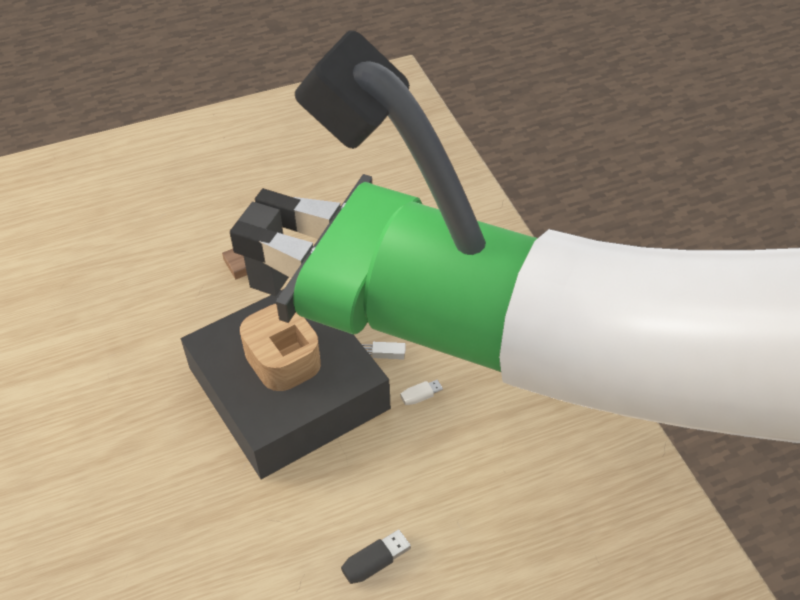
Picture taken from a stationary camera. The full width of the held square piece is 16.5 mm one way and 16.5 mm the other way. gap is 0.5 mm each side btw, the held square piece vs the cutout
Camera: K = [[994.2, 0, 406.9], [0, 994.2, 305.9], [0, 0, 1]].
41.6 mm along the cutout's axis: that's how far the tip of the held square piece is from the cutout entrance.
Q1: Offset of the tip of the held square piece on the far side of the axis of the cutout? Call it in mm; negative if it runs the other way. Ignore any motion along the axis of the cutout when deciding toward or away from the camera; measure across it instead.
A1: 10
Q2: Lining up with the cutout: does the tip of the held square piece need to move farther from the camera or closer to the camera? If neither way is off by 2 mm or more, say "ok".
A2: closer
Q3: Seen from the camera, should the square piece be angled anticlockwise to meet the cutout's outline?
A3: No
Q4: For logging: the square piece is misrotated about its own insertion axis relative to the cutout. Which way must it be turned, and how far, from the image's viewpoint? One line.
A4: clockwise 33 degrees
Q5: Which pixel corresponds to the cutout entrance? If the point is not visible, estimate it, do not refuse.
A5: (289, 340)
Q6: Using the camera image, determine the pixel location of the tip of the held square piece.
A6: (270, 282)
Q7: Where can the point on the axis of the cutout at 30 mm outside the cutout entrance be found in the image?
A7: (283, 307)
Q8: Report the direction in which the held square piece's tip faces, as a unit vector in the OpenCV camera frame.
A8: [0.01, 0.65, 0.76]
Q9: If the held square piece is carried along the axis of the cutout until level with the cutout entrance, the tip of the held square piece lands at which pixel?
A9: (278, 329)
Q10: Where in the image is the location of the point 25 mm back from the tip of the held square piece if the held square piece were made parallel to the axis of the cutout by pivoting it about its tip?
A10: (264, 251)
